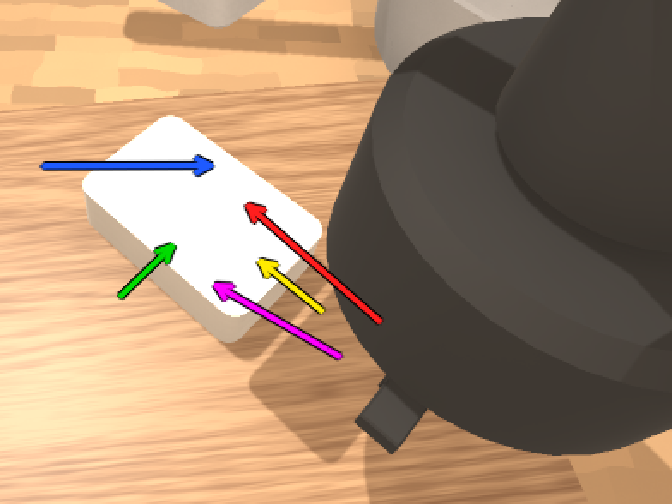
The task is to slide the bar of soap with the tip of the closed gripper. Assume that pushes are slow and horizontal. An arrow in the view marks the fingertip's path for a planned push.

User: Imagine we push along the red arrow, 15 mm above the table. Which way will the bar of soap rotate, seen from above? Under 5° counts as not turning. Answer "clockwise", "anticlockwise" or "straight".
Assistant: anticlockwise
